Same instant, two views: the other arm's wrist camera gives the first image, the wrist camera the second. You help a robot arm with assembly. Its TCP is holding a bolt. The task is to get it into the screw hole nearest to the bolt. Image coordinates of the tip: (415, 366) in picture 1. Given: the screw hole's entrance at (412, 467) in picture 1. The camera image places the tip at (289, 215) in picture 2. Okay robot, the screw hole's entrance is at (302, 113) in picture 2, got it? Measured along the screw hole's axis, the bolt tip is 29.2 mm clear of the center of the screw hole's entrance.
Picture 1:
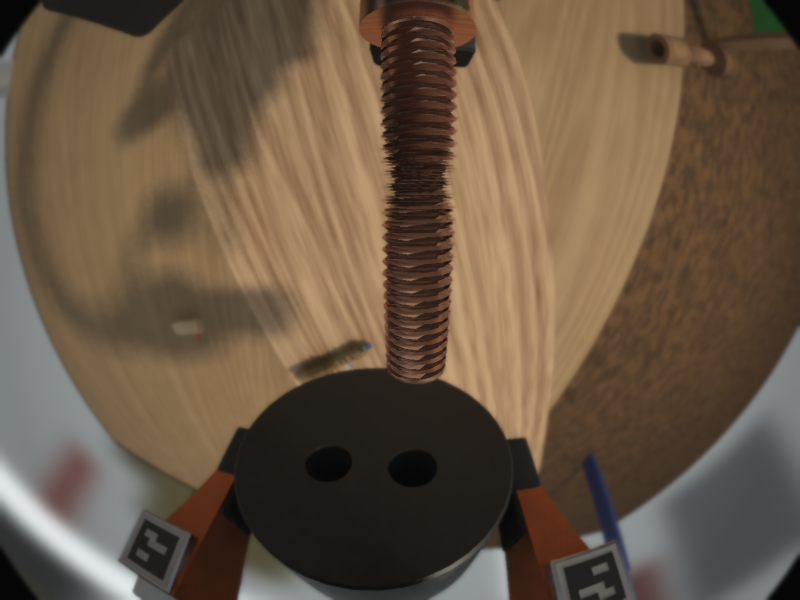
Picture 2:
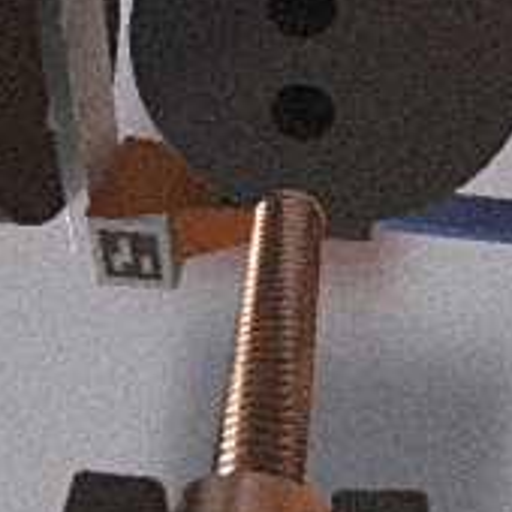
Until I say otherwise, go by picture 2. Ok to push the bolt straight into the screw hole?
Yes. It's lined up and straight, so slide it straight in.
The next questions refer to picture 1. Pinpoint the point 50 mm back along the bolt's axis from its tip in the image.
(417, 34)
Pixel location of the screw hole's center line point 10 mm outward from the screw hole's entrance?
(413, 440)
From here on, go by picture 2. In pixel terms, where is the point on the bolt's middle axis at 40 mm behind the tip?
(262, 435)
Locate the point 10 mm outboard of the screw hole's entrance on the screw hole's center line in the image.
(298, 144)
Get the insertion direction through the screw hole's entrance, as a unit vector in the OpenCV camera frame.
[0.03, -0.45, 0.89]
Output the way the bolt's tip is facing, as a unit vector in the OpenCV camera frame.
[0.03, -0.45, 0.89]
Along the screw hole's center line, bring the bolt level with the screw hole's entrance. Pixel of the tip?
(302, 113)
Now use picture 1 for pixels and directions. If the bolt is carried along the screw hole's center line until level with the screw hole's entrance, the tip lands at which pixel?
(412, 467)
